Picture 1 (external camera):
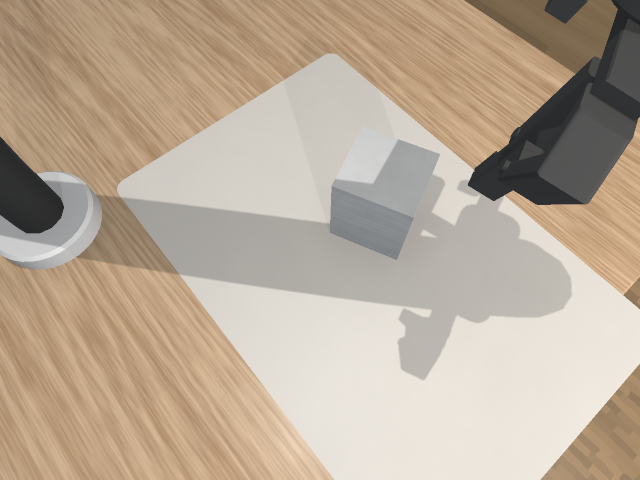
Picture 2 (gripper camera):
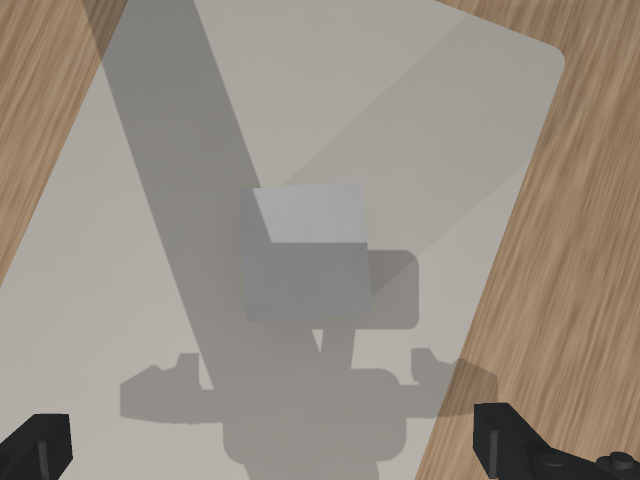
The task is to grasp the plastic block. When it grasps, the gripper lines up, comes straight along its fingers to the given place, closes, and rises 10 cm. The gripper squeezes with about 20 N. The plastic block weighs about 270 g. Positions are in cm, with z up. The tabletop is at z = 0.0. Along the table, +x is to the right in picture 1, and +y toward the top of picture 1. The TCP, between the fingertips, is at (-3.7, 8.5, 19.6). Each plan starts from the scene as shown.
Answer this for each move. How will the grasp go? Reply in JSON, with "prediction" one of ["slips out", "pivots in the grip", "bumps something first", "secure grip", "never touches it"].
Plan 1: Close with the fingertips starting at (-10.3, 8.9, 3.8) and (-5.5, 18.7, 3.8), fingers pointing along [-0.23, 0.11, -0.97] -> {"prediction": "secure grip"}
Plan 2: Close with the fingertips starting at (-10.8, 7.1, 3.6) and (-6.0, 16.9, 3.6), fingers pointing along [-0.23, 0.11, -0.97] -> {"prediction": "secure grip"}
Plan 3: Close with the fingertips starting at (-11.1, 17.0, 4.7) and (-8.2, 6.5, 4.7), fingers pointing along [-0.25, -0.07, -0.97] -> {"prediction": "secure grip"}
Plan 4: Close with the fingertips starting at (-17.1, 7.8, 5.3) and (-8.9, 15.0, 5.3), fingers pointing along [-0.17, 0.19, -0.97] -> {"prediction": "bumps something first"}
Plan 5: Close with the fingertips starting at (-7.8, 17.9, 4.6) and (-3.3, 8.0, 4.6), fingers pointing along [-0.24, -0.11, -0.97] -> {"prediction": "slips out"}
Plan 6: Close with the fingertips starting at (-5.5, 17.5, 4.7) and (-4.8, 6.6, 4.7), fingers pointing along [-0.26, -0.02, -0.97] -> {"prediction": "slips out"}
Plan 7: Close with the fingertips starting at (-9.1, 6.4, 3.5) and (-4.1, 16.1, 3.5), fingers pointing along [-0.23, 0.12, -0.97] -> {"prediction": "secure grip"}
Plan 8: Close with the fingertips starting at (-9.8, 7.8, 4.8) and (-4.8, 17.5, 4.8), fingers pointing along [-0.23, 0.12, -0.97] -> {"prediction": "secure grip"}
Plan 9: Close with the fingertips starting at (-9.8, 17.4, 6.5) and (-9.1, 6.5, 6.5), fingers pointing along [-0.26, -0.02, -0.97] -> {"prediction": "secure grip"}
